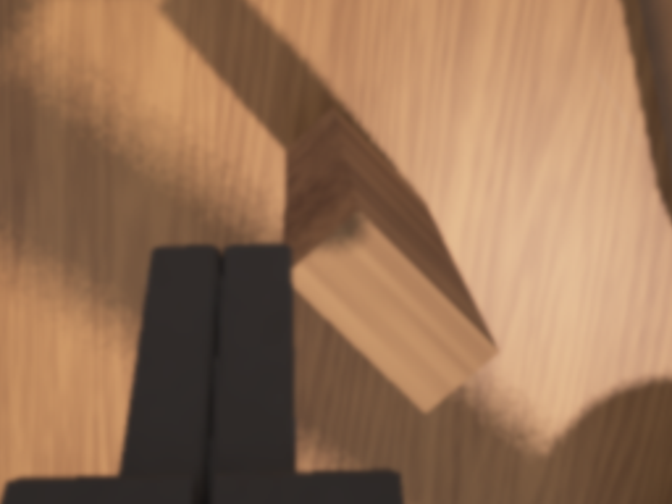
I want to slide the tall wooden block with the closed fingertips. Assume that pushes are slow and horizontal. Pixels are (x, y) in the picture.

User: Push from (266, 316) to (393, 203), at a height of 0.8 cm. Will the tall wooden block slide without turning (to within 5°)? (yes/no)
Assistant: no
